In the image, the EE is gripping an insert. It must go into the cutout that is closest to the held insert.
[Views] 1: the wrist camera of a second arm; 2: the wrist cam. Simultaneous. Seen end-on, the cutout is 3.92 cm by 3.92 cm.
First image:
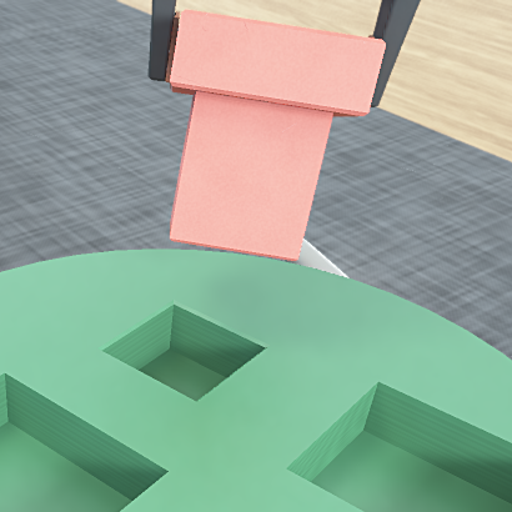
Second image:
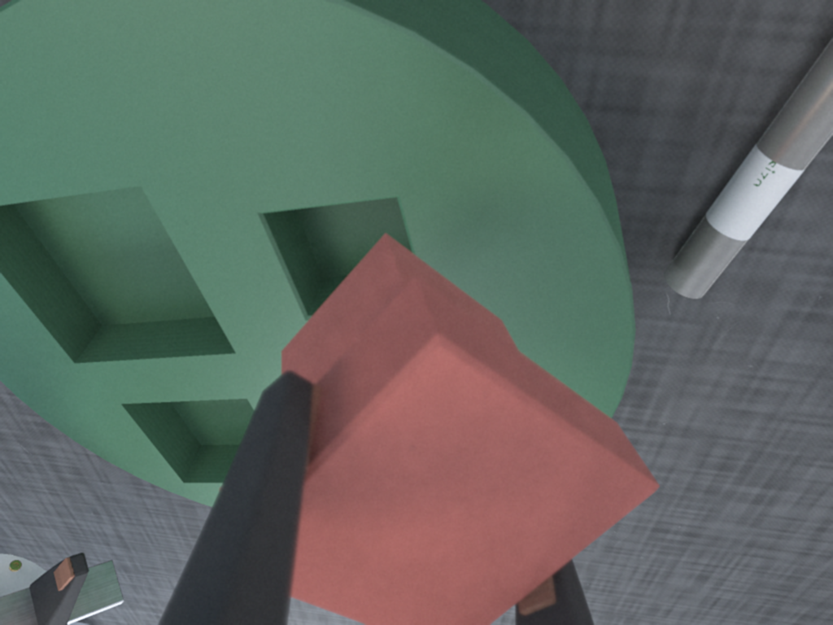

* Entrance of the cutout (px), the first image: [184, 346]
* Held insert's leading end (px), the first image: [229, 242]
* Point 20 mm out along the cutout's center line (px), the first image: [190, 295]
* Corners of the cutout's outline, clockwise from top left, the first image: [101, 348], [173, 301], [266, 345], [196, 399]
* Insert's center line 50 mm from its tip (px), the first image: [264, 73]
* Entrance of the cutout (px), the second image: [347, 264]
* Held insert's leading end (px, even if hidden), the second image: [393, 333]
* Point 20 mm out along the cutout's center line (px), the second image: [331, 310]
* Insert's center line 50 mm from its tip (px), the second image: [433, 481]
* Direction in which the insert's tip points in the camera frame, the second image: [-0.18, -0.51, 0.84]
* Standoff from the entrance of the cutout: 31.0 mm
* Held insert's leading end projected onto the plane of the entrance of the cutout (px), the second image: [411, 257]
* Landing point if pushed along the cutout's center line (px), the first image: [217, 323]
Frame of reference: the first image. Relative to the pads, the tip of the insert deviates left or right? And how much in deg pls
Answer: Left, 2 degrees
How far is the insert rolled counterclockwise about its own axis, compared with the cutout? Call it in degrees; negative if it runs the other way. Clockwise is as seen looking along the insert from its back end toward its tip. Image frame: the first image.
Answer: +35
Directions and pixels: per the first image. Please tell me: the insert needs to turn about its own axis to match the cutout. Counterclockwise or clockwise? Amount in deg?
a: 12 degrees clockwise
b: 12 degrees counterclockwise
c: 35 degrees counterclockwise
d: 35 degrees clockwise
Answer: d
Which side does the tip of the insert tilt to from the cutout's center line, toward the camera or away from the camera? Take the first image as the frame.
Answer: Toward
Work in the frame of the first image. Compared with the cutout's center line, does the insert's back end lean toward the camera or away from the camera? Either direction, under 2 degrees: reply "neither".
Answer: Away
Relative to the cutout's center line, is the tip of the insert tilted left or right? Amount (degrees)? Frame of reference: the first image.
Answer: Left, 4 degrees
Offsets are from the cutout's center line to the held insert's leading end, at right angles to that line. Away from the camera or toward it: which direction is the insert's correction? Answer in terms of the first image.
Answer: Toward the camera.
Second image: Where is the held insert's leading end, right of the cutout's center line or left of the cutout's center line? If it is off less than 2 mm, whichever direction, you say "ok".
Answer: Right
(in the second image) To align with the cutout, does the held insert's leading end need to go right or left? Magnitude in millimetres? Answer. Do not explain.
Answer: Left, 16.9 mm
